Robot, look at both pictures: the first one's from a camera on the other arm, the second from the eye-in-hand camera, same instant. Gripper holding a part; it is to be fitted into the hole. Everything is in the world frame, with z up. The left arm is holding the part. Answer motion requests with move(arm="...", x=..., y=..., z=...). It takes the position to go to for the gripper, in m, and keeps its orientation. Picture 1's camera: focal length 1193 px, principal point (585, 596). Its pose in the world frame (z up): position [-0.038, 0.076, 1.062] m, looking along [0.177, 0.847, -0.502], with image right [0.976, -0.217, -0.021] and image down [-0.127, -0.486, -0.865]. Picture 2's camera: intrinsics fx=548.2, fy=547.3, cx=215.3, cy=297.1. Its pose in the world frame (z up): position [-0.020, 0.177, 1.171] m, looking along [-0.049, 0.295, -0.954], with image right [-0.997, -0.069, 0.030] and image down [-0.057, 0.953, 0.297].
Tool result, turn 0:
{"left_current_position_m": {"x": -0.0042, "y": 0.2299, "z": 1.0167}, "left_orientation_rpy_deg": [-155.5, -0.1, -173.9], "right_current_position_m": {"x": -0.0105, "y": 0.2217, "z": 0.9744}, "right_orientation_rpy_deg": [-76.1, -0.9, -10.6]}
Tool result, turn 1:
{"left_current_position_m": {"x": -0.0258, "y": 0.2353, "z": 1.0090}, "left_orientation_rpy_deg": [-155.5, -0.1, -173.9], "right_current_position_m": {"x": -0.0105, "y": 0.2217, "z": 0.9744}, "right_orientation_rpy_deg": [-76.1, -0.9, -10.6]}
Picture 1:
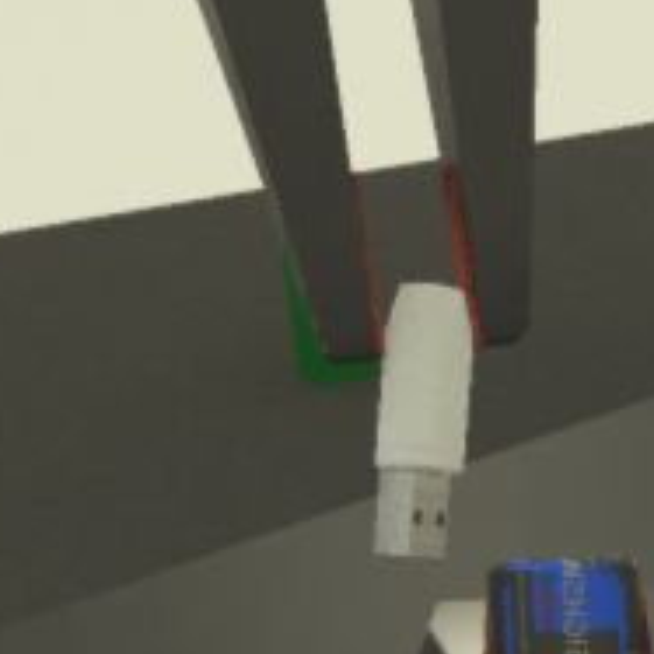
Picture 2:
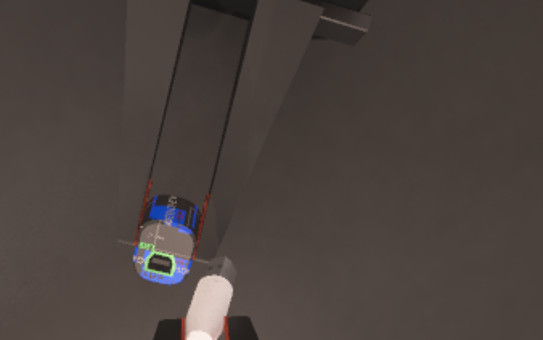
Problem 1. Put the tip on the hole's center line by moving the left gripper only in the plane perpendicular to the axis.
move(arm="left", x=-0.0039, y=0.2375, z=1.0061)

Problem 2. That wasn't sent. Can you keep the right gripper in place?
move(arm="right", x=-0.0105, y=0.2217, z=0.9744)

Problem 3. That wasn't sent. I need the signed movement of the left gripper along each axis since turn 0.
{"x": -0.0216, "y": 0.0054, "z": -0.0077}
